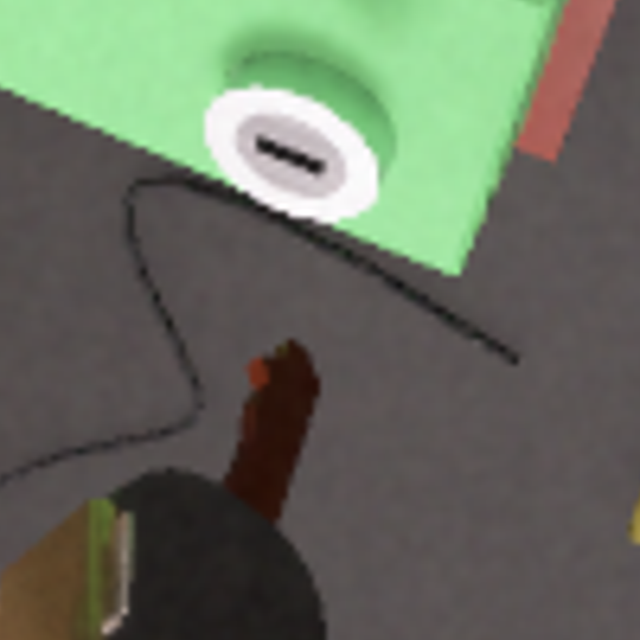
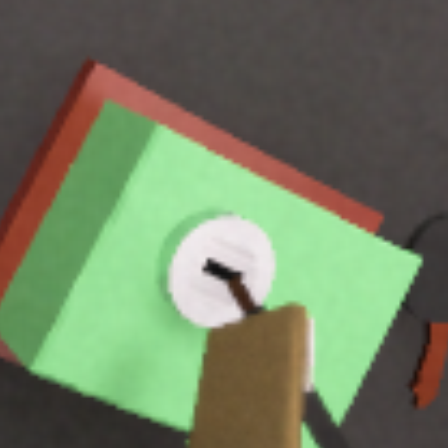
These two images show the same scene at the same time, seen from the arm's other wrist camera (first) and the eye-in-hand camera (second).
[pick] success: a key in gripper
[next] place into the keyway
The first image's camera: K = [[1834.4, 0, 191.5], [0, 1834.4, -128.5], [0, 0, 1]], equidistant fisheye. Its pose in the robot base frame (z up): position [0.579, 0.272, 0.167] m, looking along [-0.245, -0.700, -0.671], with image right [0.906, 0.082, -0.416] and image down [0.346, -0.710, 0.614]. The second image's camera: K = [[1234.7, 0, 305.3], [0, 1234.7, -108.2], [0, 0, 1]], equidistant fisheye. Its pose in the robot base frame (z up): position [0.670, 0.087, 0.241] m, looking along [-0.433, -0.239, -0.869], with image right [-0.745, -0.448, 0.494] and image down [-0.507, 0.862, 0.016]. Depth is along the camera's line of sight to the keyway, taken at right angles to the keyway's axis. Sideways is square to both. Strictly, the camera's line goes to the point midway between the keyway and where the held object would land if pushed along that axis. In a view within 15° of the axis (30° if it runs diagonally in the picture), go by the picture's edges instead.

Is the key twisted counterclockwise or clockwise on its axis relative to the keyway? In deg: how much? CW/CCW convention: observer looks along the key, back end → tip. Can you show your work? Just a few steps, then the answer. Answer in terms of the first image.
Across its tip, its midline runs from (284, 342) to (300, 356)
Matched to the keyway, that would run from (281, 346) to (303, 352)
So it's rolled about 32° clockwise
Final answer: Clockwise, 32 deg

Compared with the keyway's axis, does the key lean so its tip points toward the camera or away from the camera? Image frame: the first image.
Away

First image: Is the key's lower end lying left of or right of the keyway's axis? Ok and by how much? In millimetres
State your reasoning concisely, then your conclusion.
Tip at (292, 349), keyway at (290, 156)
Gap along the axis ≈ 24.0 mm
Pushed straight in, it lands at (372, 189)
Its miss has a component of 87.9 px right
Scale that way ≈ 8.62 px/mm
Offset = 87.9 / 8.62 = 10.2 mm
Final answer: Right, 10.2 mm

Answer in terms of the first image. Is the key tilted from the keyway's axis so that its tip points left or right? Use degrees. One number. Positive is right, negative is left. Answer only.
-6
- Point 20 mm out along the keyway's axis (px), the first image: (220, 284)
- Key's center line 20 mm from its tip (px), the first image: (245, 486)
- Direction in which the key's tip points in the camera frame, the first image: [0.27, -0.50, 0.82]
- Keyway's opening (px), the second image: (223, 272)
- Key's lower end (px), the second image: (238, 290)
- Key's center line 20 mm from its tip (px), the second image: (270, 344)
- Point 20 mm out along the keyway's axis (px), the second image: (273, 305)
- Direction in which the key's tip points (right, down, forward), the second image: [-0.30, -0.12, 0.95]
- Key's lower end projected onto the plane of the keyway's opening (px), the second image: (179, 252)

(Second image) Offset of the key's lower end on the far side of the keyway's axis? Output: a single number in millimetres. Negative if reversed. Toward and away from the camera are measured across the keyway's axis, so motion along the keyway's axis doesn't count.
-10.2

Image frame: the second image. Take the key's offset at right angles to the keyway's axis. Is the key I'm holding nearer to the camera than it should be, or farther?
It's nearer than it should be.
